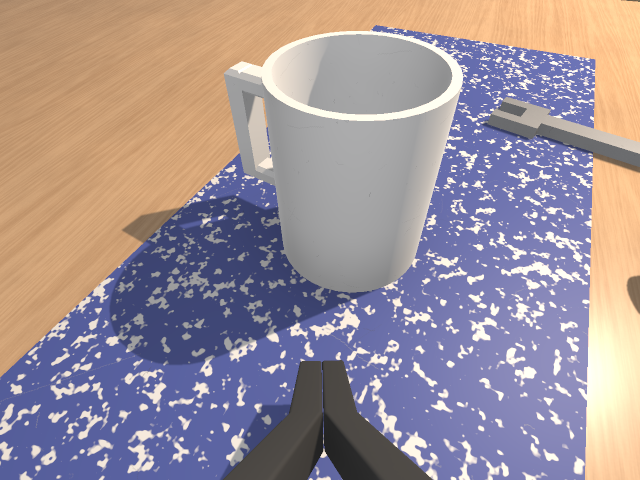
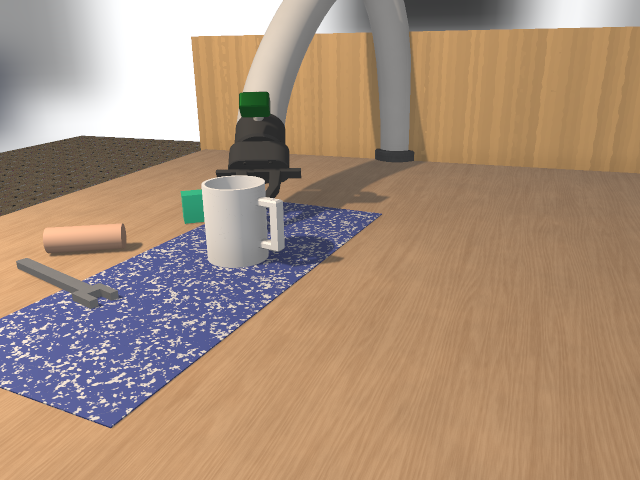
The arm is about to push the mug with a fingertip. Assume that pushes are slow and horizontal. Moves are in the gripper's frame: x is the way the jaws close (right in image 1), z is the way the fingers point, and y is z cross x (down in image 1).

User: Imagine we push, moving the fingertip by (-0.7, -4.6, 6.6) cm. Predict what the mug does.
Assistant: It slides, and turns clockwise by about 20° (seen from above).

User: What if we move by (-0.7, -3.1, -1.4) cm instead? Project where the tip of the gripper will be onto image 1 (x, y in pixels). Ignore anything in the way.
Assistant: (296, 312)

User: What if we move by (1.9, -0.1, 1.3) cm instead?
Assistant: (372, 354)

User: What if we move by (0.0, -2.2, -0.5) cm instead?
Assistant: (320, 325)

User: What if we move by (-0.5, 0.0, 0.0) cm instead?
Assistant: (307, 379)

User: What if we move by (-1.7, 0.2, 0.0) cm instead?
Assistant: (274, 386)

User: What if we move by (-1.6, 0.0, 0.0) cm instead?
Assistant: (277, 379)
